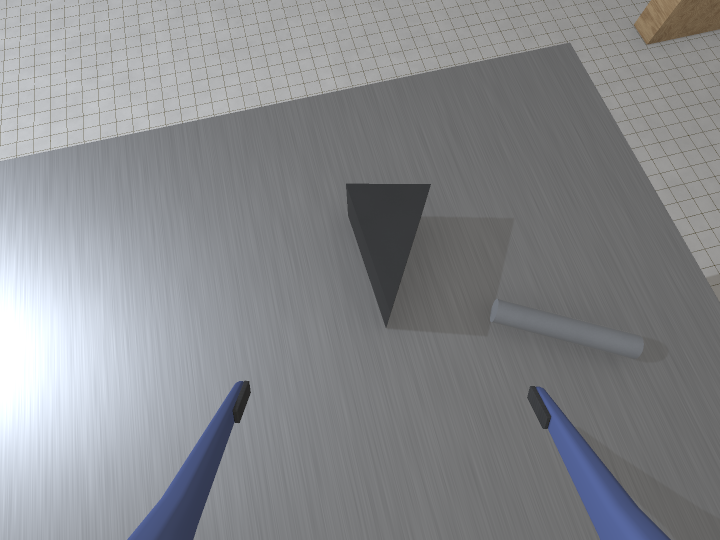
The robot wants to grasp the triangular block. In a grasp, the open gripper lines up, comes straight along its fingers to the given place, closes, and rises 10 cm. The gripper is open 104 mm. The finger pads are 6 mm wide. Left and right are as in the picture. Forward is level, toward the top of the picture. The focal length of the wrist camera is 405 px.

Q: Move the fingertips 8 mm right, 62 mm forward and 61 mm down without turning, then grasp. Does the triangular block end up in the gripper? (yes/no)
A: no
